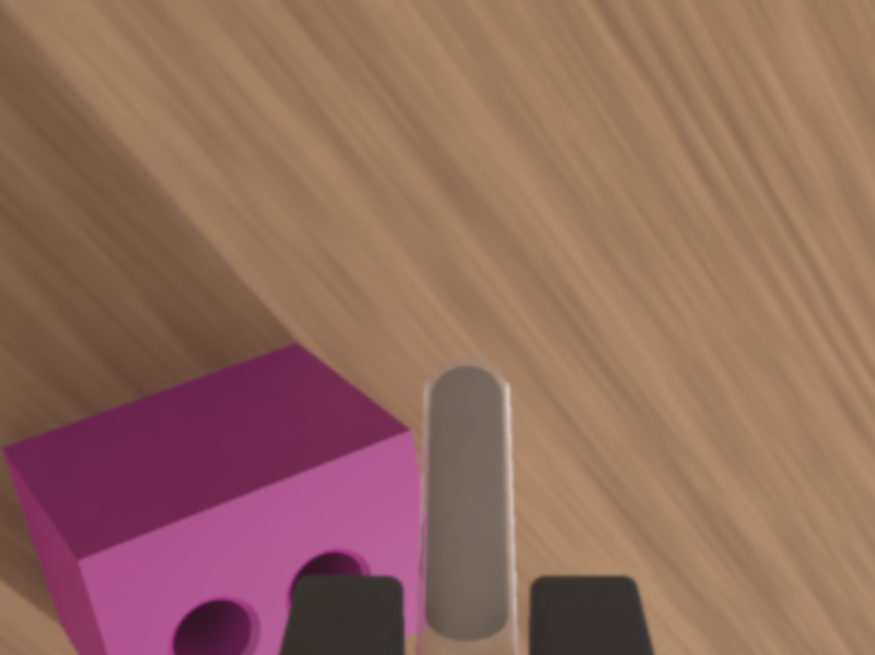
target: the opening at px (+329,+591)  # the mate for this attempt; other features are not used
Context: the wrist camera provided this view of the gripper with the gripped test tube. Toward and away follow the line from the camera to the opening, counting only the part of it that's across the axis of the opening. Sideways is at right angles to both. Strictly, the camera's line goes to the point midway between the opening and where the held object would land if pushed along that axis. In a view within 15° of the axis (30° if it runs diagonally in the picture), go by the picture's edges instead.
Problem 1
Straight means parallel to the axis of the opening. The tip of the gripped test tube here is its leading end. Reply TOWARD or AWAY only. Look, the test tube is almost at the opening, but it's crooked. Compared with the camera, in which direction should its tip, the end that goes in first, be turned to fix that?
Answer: TOWARD

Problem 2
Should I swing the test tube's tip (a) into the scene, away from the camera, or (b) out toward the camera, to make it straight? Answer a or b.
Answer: b

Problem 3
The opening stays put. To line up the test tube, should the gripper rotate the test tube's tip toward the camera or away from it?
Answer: Rotate the tip 5° toward the camera.

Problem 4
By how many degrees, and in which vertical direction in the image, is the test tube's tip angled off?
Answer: 34° up

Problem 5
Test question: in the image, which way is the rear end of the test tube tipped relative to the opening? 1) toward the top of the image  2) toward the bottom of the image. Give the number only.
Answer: 2

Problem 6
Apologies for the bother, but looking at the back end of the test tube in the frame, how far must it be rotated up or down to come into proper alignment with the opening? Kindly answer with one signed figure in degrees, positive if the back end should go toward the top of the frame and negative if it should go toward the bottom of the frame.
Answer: +34°

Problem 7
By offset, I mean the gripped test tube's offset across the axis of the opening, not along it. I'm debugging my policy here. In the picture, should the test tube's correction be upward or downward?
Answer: Downward
